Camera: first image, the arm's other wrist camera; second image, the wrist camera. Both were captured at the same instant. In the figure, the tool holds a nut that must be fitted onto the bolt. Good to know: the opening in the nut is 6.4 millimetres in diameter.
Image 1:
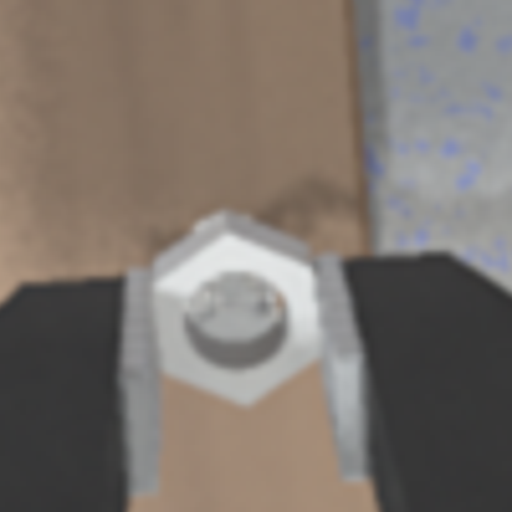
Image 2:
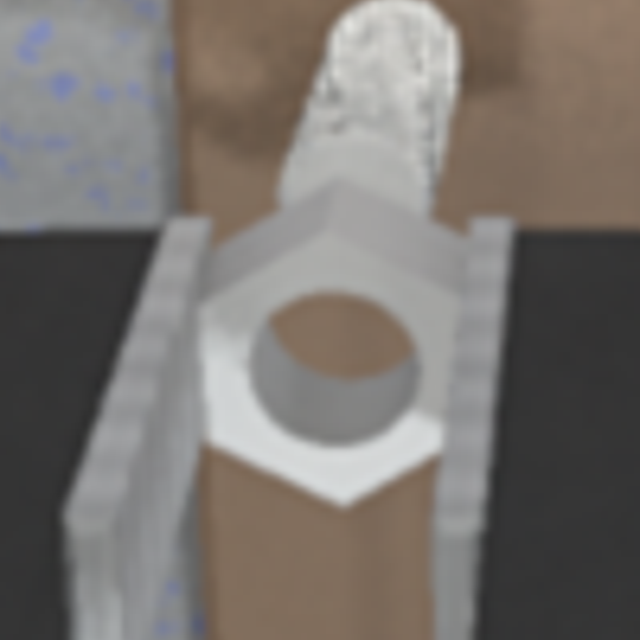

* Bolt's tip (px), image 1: [235, 348]
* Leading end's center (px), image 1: [234, 293]
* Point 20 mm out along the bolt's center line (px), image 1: [246, 495]
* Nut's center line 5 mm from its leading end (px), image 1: [237, 320]
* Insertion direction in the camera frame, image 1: [0.05, -0.38, 0.92]
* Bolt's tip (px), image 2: [354, 204]
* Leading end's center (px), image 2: [348, 305]
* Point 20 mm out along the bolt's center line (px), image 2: [286, 447]
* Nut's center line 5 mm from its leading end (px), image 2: [334, 368]
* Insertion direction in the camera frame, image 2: [0.00, -0.19, 0.98]
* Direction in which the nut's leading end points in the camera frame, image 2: [0.00, -0.25, 0.97]
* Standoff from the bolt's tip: 0.4 mm
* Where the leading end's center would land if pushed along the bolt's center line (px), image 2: [350, 300]
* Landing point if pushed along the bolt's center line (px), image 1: [234, 290]
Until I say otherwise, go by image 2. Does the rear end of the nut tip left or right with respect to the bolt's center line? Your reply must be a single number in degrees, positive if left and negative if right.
-1
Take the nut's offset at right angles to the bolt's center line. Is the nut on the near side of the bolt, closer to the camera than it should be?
No
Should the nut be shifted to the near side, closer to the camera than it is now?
Yes
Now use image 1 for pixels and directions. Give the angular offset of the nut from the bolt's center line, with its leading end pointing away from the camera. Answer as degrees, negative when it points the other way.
3
